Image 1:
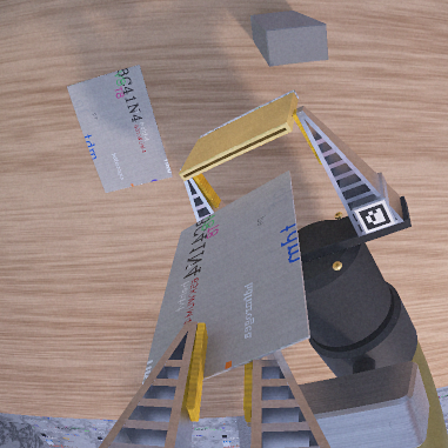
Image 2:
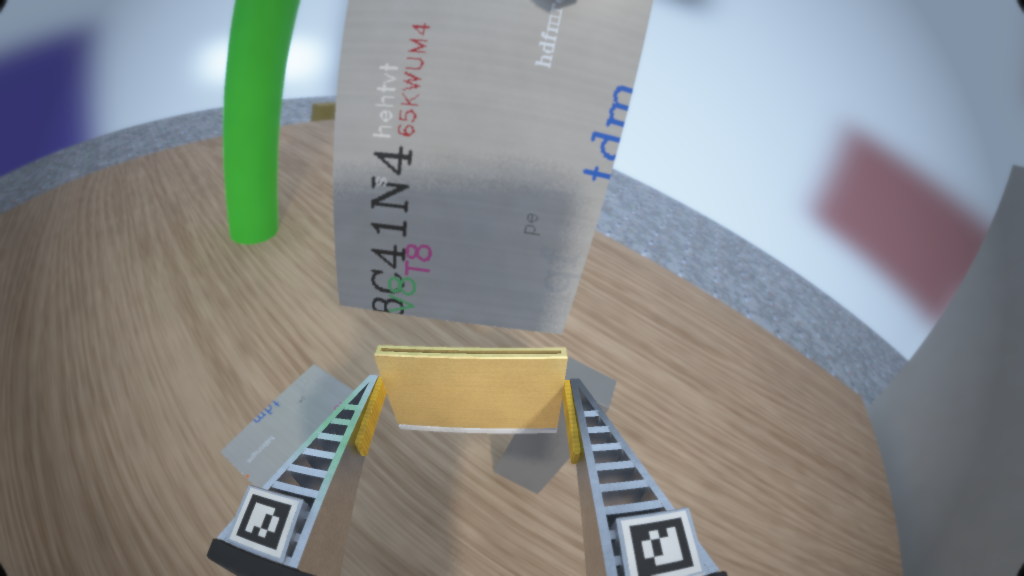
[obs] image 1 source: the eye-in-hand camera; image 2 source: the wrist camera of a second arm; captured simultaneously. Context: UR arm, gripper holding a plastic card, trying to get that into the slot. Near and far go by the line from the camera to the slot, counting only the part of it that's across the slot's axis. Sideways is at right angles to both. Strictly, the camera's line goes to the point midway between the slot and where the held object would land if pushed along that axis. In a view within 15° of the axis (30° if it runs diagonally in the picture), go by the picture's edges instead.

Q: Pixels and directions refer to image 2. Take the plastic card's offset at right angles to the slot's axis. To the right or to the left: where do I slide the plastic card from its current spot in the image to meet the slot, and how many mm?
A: To the right, 3.9 mm
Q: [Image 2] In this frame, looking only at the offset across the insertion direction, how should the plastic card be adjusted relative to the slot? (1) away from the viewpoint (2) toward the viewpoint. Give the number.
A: 1
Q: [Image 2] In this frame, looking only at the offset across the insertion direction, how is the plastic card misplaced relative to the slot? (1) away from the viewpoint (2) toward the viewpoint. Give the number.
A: 2
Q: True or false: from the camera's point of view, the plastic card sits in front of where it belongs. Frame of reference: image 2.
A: True
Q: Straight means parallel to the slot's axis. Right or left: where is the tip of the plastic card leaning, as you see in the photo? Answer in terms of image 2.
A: left
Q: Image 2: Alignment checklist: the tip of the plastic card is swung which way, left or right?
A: left
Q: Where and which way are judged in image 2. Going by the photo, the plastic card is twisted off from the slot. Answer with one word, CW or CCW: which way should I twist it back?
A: CW
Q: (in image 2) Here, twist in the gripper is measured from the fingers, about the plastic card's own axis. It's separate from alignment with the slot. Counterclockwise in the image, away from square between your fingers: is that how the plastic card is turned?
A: Yes
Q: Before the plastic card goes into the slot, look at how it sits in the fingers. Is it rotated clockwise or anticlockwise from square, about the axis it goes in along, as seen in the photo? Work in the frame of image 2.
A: It's rotated anticlockwise from square.
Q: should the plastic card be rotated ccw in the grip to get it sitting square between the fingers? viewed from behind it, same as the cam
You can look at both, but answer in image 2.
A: no
